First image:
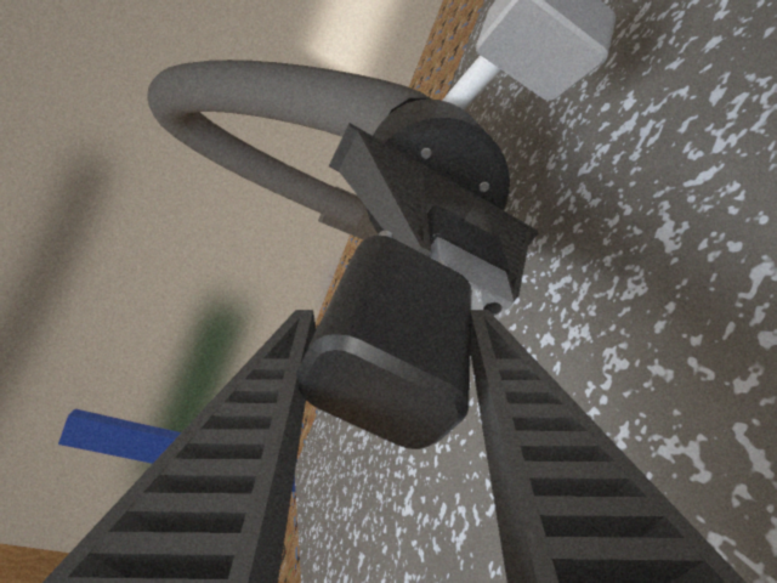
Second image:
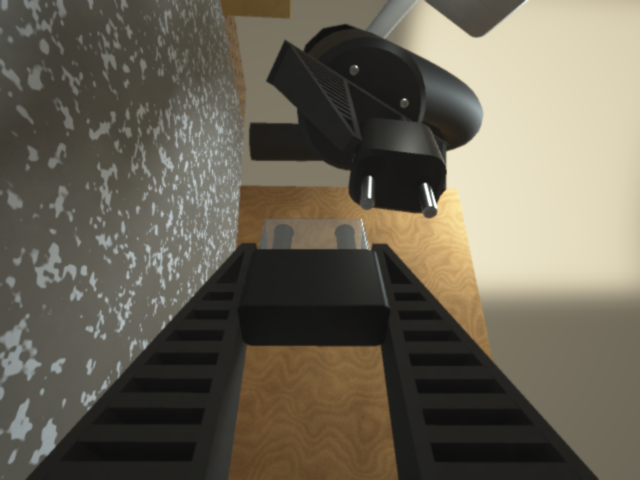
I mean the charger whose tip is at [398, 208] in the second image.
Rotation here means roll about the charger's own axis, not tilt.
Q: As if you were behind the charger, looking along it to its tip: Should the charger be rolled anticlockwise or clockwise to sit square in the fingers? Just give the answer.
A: Anticlockwise
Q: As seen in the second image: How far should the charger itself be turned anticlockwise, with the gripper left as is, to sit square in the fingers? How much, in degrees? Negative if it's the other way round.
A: -27
